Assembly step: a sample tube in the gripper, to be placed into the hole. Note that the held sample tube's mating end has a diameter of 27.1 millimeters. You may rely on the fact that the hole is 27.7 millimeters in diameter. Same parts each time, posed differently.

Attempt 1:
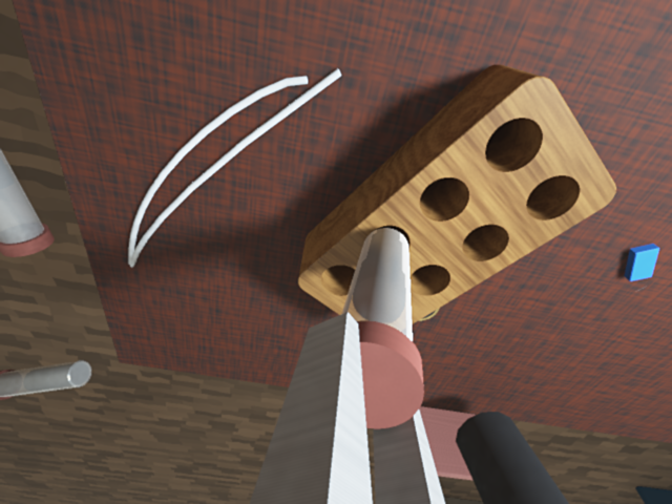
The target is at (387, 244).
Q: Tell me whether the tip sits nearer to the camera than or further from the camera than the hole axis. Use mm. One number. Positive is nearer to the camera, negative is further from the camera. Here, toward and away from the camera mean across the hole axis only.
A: 1.1

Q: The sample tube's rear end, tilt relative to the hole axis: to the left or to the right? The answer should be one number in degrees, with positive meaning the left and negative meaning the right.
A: 6
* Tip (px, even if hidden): (385, 248)
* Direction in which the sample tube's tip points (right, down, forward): [0.19, -0.37, 0.91]

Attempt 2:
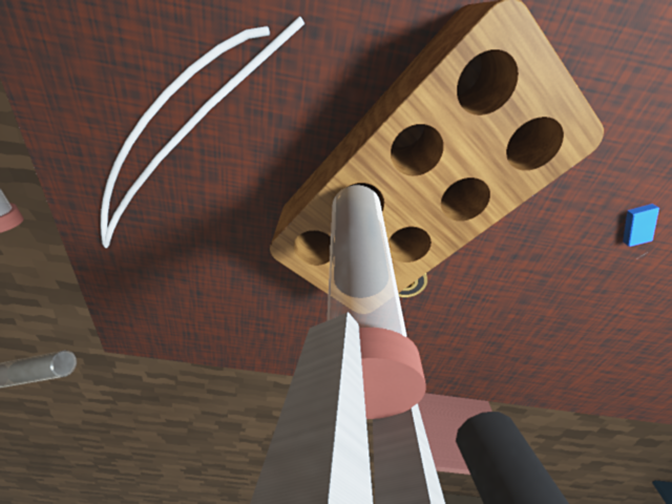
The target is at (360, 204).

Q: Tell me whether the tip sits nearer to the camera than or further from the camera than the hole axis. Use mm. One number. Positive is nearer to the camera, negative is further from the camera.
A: 1.3

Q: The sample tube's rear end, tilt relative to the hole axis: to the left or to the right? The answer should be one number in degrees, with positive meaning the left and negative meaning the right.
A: -1
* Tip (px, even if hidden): (356, 206)
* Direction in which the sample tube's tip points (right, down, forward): [0.01, -0.60, 0.80]

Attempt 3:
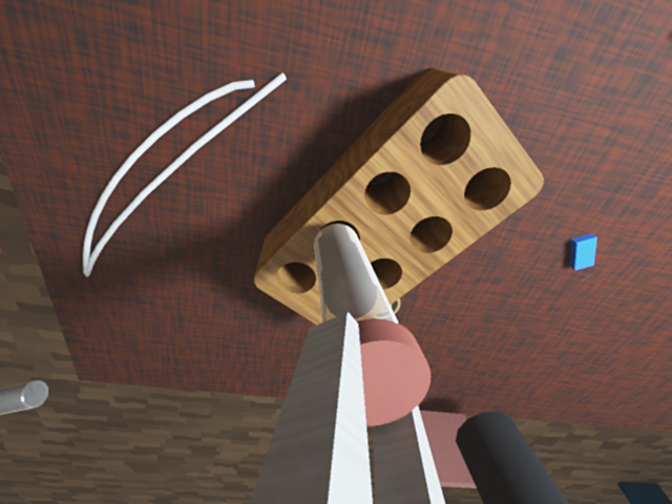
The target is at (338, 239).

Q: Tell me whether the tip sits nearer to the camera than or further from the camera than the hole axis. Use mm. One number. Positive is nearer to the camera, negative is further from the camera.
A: 3.2

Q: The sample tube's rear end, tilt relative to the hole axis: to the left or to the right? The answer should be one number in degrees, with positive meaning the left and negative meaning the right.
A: -5
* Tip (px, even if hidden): (336, 244)
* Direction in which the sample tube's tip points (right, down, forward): [-0.10, -0.39, 0.92]

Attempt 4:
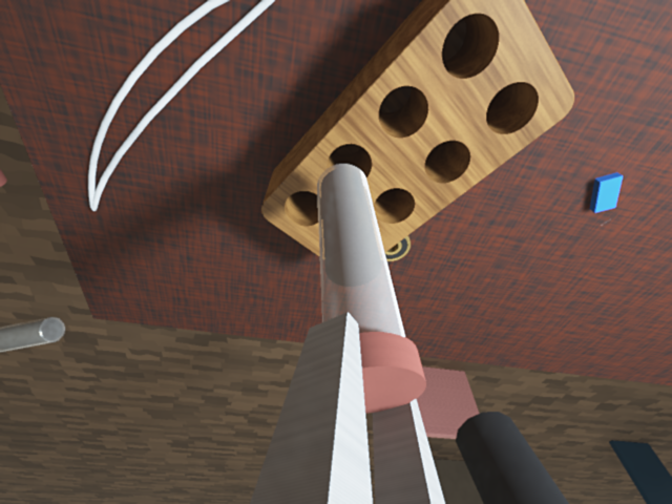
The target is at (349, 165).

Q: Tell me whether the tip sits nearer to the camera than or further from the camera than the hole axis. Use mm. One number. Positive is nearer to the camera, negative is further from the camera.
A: 1.5

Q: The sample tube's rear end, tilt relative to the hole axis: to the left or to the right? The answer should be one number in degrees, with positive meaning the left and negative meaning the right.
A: -3
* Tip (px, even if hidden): (341, 185)
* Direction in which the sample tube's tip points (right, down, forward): [-0.06, -0.69, 0.72]

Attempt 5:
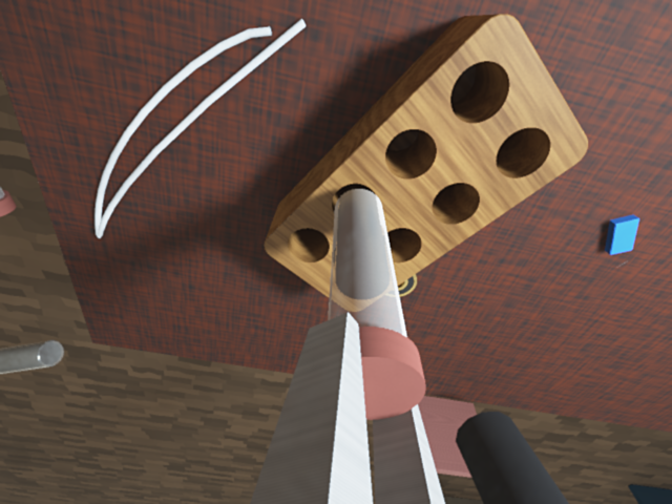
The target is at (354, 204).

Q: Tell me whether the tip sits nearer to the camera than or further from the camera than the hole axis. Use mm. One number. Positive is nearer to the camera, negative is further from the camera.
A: 1.1

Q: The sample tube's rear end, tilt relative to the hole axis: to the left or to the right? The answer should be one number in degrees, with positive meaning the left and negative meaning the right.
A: 0
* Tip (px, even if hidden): (358, 209)
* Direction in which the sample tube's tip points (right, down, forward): [0.03, -0.58, 0.81]

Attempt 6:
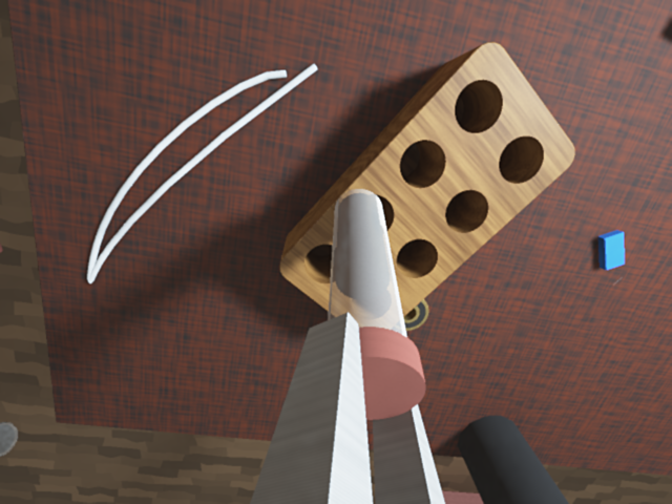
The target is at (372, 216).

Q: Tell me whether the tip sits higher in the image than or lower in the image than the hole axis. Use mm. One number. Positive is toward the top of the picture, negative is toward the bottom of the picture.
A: 6.9

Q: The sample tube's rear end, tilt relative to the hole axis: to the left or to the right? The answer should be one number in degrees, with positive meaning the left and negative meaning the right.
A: 5
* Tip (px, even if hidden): (358, 209)
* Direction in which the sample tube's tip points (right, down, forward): [0.03, -0.58, 0.81]

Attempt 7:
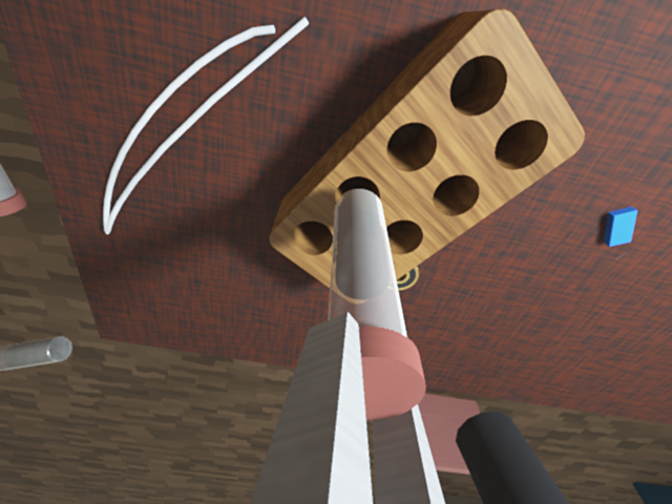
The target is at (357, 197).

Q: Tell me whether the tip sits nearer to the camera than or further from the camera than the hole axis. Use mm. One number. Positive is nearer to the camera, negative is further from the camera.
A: 0.0

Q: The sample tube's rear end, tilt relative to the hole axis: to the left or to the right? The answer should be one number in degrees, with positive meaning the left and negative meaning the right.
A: 0
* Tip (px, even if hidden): (358, 209)
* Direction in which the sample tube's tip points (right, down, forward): [0.03, -0.58, 0.81]

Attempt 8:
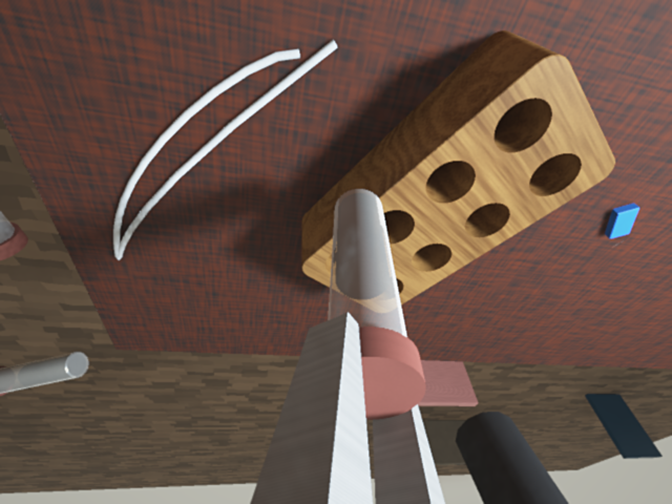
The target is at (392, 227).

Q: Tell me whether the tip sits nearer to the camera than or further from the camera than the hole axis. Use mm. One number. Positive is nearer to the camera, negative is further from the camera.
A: 22.4

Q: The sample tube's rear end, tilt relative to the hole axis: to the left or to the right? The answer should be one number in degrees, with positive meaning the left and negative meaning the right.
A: 3
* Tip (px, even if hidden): (358, 209)
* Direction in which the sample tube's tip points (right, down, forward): [0.03, -0.58, 0.81]
